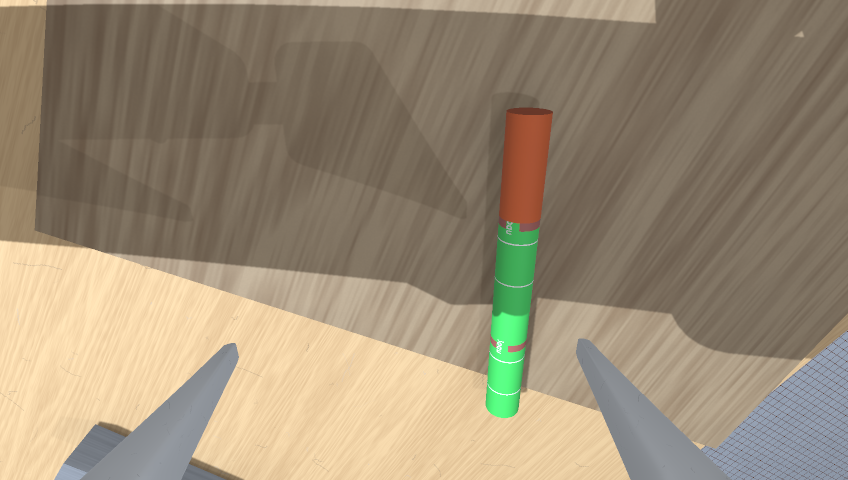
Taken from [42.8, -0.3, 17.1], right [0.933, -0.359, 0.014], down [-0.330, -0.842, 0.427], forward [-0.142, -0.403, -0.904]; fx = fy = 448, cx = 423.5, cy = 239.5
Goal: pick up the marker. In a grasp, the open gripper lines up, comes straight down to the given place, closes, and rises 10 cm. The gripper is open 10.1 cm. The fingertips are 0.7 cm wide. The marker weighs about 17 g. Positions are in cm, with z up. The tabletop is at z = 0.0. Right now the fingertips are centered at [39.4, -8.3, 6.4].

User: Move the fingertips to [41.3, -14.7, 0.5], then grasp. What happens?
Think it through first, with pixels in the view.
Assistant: Open fingertips: [390, 358] and [605, 355]
Their height above the table: 0.5 cm
Way in: clear.
The fingers overlap it by 1.1 cm from their tips.
Width at the pads: 1.5 cm
Once gripped, the pads press on it head-on.
Weight: about 17 g
Center of mass: [513, 280], 4.3 cm horizontally from the middle of where it's gripped
The pads can hold that.
Answer: It's held firmly, and lifts cleanly.

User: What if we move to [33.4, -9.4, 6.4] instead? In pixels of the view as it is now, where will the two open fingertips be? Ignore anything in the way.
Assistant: [95, 431] and [405, 426]

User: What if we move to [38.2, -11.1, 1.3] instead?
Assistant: [289, 330] and [524, 327]

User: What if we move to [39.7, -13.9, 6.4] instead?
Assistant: [330, 469] and [620, 464]

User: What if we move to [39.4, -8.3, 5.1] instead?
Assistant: [252, 323] and [563, 319]

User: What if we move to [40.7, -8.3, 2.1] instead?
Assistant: [308, 267] and [573, 263]

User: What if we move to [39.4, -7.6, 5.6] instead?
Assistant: [235, 317] and [563, 313]
